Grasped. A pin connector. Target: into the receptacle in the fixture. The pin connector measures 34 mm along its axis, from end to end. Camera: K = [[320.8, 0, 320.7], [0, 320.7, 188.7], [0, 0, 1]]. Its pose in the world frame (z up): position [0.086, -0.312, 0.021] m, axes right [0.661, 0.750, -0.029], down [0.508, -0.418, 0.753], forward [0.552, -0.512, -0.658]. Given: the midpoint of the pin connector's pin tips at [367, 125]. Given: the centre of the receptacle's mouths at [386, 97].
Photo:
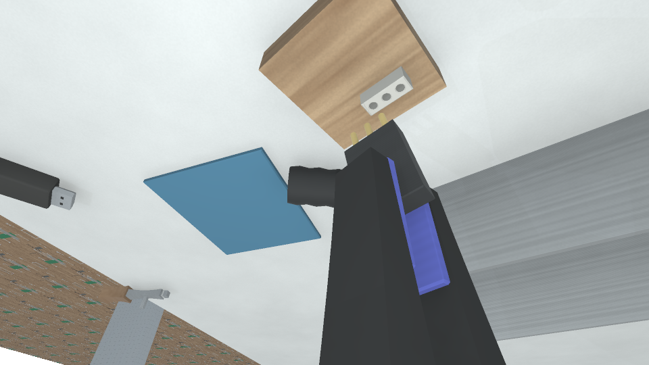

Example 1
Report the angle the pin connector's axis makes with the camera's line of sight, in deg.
36.4

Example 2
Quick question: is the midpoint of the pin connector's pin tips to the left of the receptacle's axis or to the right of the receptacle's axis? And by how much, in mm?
7 mm left

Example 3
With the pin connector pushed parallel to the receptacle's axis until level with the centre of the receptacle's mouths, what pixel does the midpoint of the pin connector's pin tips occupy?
[364, 103]

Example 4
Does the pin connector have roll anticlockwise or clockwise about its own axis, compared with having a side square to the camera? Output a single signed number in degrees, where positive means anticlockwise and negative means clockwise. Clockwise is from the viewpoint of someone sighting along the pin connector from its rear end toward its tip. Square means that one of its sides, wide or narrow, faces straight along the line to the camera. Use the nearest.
16.4

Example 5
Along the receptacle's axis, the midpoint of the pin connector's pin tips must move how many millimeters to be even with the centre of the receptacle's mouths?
12 mm

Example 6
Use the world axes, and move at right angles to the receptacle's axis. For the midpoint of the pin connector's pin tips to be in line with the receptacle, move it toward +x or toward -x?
+x

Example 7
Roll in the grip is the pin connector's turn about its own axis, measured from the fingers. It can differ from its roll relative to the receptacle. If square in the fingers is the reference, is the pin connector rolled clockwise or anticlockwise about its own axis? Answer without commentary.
clockwise

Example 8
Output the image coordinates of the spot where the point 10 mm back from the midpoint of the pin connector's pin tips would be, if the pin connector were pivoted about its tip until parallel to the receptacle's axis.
[369, 147]

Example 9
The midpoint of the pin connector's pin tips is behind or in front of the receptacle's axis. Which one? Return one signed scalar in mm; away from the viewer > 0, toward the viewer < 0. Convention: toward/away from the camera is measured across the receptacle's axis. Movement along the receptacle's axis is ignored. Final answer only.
1

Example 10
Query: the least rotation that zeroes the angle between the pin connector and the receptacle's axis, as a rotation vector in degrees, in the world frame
[8, -2, 0]

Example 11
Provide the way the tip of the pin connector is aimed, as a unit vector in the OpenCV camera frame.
[-0.10, -0.70, 0.70]

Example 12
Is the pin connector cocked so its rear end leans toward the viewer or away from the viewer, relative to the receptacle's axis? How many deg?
1.9° toward

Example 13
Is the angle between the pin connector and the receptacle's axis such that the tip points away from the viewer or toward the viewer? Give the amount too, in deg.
1.9° away

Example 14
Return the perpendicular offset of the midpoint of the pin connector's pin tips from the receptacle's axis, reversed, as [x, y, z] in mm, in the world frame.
[2.7, 6.6, 0.0]

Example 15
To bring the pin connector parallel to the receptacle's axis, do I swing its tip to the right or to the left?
right

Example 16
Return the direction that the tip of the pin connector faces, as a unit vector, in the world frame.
[-0.04, -0.14, -0.99]
